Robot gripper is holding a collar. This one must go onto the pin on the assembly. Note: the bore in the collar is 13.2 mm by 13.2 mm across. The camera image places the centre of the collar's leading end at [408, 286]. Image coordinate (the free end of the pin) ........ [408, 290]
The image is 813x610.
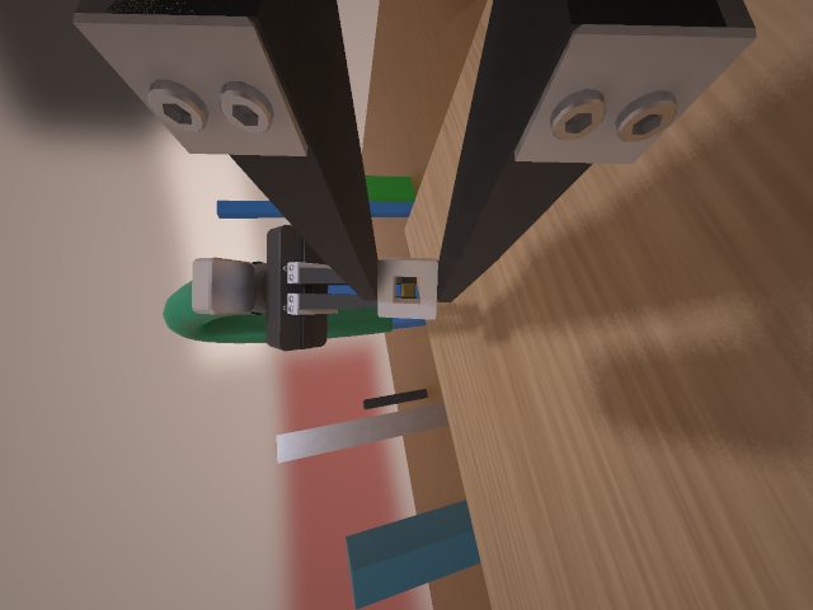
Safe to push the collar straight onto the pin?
No. Swing the collar's back end 6° right and 16° up in the image, pivoting on its leading end. Then push it straight on.
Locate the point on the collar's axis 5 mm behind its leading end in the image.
[407, 288]
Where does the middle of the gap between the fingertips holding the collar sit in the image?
[407, 284]
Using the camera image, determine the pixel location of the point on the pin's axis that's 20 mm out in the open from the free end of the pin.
[408, 289]
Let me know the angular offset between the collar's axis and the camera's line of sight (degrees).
16
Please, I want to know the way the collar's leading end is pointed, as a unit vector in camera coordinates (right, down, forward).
[0.11, -0.32, 0.94]
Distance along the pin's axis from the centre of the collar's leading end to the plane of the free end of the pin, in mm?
Unclear when looking along the axis: about 18 to 37 mm. A look from the side would settle it.
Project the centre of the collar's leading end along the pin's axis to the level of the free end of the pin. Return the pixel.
[408, 287]
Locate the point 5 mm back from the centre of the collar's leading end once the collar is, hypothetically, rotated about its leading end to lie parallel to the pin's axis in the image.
[408, 285]
